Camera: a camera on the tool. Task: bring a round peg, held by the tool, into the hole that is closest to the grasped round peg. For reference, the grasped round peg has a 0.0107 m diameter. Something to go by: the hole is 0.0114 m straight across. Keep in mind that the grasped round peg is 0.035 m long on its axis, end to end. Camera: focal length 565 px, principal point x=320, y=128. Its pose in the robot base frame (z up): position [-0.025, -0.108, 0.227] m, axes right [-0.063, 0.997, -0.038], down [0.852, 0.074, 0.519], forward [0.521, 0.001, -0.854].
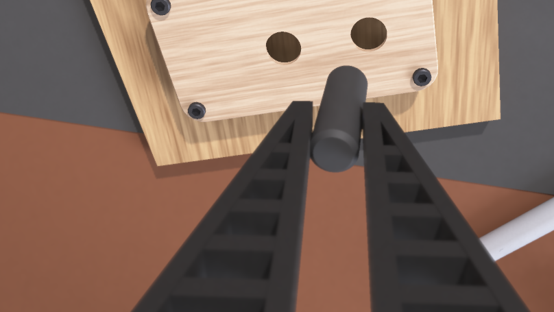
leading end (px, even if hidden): x=347, y=82
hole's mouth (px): x=368, y=34
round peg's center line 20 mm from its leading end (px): x=339, y=119
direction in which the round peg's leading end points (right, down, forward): [0.13, -0.50, 0.86]
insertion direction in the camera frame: [0.04, -0.52, 0.85]
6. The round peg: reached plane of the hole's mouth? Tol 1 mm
no
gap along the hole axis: 34 mm
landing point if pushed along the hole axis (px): x=347, y=33
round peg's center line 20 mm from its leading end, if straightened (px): x=347, y=121
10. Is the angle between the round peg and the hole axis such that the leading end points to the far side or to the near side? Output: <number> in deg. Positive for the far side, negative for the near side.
1.5
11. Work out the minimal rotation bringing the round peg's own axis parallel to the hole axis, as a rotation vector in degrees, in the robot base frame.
[-5, 1, 0]
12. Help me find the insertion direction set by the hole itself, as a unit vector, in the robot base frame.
[0.00, 0.00, -1.00]
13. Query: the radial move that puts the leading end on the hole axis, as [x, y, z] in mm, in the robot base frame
[0.0, 6.8, 0.0]
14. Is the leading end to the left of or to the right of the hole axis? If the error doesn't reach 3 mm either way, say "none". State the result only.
left
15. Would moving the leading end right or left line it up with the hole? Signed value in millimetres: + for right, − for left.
7
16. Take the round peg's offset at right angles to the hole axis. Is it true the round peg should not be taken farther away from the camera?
No
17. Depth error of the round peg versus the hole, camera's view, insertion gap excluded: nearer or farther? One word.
nearer
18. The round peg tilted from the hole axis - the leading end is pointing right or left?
right
